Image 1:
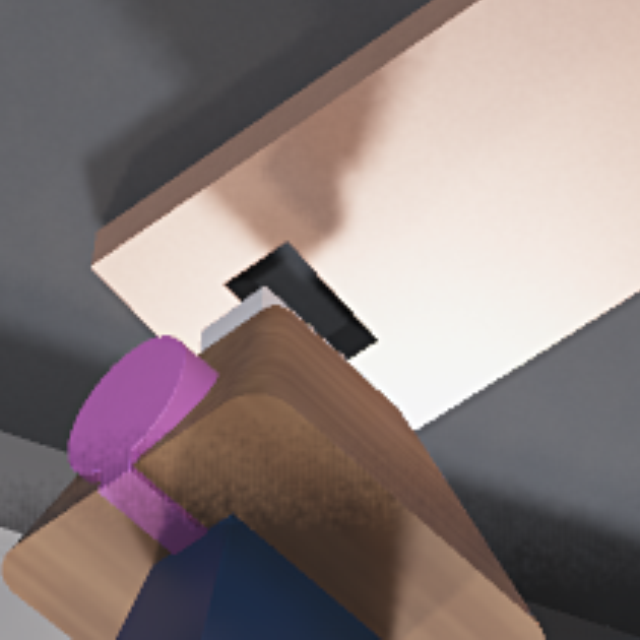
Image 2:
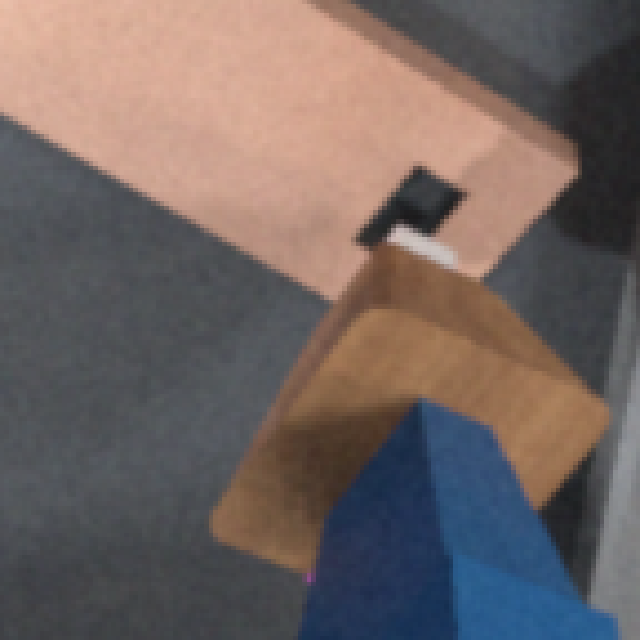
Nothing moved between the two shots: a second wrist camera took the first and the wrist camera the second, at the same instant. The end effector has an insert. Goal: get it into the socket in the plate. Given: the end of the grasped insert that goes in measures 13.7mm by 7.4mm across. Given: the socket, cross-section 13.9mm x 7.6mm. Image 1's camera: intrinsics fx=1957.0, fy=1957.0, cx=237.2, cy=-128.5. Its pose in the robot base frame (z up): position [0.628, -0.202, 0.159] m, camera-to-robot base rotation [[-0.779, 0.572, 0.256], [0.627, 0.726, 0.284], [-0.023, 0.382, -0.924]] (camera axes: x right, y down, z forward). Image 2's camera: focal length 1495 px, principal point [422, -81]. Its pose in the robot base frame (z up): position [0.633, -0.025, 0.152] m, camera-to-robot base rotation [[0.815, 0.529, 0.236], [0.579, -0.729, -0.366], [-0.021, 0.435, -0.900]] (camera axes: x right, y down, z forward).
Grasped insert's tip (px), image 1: [285, 351]
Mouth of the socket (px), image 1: [301, 312]
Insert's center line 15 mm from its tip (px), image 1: [279, 473]
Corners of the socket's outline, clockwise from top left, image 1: [222, 283], [287, 240], [379, 340], [315, 382]
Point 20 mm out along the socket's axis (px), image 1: [303, 454]
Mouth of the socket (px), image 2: [409, 217]
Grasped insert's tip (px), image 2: [395, 277]
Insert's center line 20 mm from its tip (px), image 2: [403, 404]
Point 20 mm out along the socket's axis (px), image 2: [404, 332]
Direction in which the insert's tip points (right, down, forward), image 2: [-0.06, -0.44, 0.89]
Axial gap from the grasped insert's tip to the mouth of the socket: 8.4 mm
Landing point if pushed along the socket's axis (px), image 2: [398, 231]
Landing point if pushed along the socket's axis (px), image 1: [285, 295]
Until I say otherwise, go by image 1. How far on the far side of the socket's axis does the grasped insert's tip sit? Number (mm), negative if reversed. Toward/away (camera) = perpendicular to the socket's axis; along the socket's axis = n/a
-1.9
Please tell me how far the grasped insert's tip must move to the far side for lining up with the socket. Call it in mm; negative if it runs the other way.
+1.9
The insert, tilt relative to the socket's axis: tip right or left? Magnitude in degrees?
Right, 2°
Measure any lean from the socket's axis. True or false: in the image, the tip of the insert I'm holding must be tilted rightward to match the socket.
False
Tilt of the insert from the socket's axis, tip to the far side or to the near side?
Near side
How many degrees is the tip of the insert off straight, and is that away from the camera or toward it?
4°, toward the camera
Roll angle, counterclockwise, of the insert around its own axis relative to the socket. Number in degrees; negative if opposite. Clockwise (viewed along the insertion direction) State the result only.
+4
